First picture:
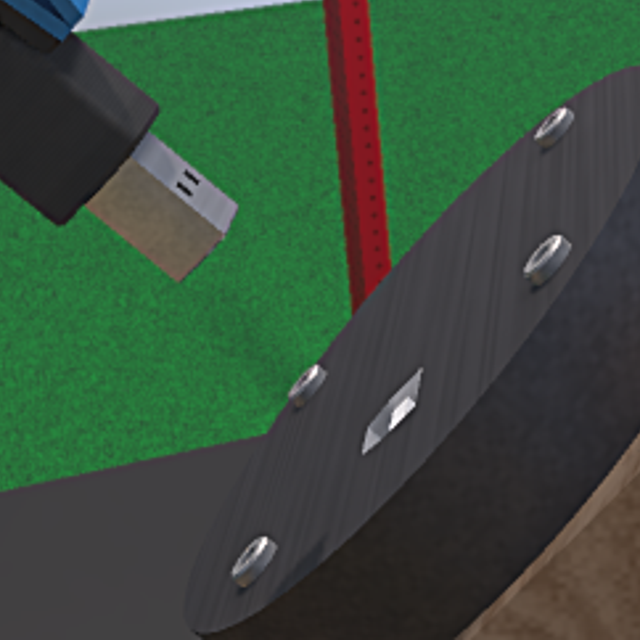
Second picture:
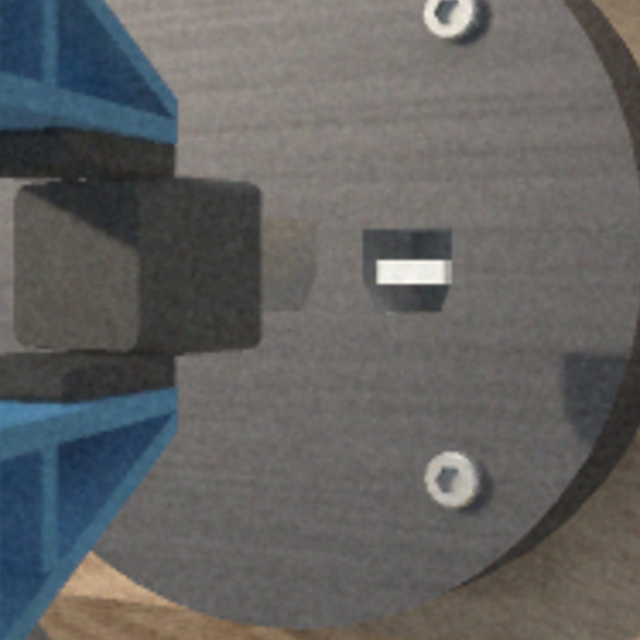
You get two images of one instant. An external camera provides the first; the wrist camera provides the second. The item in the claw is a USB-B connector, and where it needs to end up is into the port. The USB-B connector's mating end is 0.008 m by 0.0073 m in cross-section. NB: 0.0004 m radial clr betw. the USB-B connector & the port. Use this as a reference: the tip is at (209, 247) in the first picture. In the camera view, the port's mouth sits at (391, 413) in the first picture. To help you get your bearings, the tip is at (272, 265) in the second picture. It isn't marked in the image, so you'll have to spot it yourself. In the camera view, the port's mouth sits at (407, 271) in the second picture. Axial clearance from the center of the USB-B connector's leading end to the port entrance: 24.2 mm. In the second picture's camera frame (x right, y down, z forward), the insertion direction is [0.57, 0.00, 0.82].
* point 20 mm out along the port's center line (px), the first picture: (236, 285)
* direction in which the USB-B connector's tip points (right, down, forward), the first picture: [0.73, 0.65, 0.19]
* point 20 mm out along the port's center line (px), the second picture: (313, 272)

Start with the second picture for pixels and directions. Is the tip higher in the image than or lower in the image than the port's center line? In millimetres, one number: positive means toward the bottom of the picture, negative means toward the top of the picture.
-1

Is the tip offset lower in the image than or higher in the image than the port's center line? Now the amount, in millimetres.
higher, 1 mm
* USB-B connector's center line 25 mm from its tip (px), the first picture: (6, 80)

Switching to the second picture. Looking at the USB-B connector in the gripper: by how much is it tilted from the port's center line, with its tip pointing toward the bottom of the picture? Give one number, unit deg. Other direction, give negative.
0

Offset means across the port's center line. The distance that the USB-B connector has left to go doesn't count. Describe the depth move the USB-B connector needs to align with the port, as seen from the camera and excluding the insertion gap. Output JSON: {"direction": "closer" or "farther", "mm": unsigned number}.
{"direction": "closer", "mm": 2}

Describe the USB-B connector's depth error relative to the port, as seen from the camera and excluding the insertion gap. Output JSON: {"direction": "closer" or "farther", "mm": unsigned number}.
{"direction": "farther", "mm": 2}
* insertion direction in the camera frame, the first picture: [0.73, 0.65, 0.19]
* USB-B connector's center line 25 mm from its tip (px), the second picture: (108, 265)
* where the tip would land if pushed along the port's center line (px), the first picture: (397, 402)
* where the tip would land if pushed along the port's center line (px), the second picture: (390, 265)
